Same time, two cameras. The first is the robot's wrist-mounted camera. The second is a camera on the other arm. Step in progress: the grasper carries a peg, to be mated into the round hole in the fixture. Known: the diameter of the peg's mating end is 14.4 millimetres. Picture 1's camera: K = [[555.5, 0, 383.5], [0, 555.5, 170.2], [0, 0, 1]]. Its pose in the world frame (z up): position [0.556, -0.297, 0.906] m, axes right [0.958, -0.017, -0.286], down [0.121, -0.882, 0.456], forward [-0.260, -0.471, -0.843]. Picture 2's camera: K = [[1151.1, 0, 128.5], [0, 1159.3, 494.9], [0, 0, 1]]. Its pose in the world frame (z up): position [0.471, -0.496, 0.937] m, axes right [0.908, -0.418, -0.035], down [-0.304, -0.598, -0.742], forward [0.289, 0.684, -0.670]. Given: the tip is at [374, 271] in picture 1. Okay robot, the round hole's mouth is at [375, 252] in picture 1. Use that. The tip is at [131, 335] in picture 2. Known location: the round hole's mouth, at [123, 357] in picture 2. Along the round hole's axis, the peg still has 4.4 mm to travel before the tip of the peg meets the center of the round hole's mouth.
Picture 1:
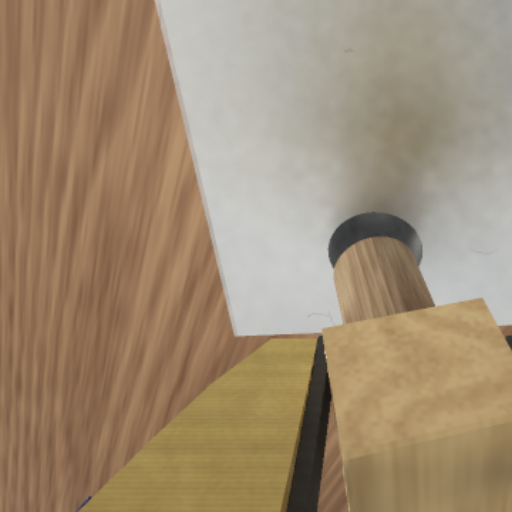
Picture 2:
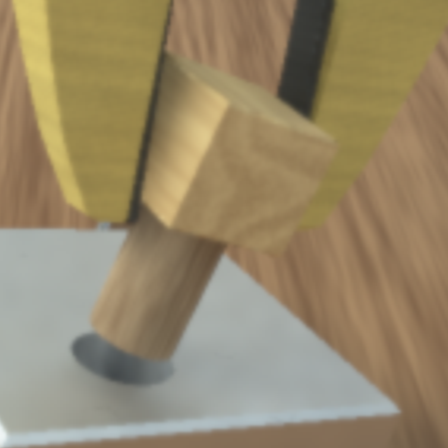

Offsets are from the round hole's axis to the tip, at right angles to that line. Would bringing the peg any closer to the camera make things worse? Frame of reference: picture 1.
No
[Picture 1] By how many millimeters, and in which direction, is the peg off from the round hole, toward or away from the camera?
0.8 mm away from the camera
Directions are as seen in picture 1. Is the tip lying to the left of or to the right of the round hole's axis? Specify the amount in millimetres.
0.0 mm
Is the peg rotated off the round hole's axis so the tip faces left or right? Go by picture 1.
Left
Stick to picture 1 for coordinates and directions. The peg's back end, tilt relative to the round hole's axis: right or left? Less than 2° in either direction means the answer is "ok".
Right
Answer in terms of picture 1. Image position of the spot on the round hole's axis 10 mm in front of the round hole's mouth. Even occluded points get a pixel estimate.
[374, 288]
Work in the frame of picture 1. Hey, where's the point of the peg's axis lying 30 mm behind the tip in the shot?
[422, 419]
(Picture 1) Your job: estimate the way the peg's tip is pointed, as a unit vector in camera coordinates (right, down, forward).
[-0.21, -0.46, 0.86]
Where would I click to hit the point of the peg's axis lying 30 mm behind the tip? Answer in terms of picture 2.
[215, 158]
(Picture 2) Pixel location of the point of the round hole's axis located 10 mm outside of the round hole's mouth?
[137, 301]
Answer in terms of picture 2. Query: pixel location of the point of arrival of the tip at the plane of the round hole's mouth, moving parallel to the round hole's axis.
[124, 360]
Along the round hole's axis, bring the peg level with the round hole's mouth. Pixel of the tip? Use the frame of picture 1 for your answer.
[375, 256]
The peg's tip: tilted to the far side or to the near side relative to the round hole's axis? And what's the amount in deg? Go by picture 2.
Near side, 6°
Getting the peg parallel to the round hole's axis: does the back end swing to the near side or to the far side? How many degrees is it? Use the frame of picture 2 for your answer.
Near side, 6°
